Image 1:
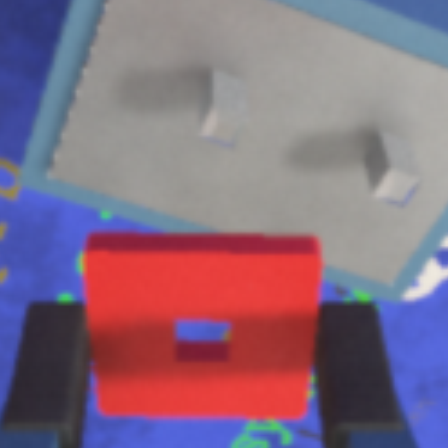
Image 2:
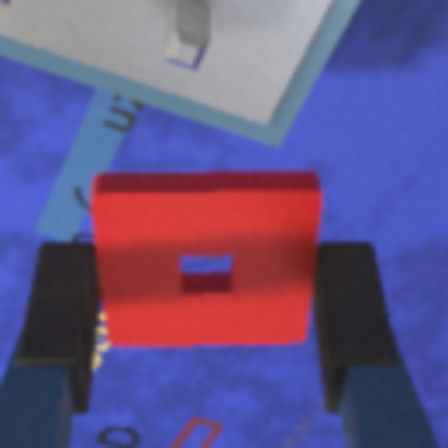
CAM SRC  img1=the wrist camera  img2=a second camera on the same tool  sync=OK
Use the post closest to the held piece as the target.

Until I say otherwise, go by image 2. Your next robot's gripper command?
Turn the held piece 21.6° clockwise, as seen from its rear end. Move the held piece 4.6 mm to the left and 2.2 mm nearer to the camera. Then push it straight on.
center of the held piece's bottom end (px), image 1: (202, 320)
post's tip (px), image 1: (223, 131)
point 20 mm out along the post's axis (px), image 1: (225, 183)
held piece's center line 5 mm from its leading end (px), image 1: (202, 340)
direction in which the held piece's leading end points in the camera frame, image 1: [0.02, -0.67, 0.74]
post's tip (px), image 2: (186, 54)
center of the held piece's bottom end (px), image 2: (206, 253)
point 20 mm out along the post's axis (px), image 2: (184, 103)
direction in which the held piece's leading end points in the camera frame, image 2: [-0.02, -0.71, 0.71]
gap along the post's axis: 63.3 mm
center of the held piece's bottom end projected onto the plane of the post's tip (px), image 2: (206, 63)
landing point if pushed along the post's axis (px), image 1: (202, 122)

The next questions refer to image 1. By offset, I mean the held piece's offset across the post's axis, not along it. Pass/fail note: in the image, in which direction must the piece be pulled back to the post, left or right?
Right
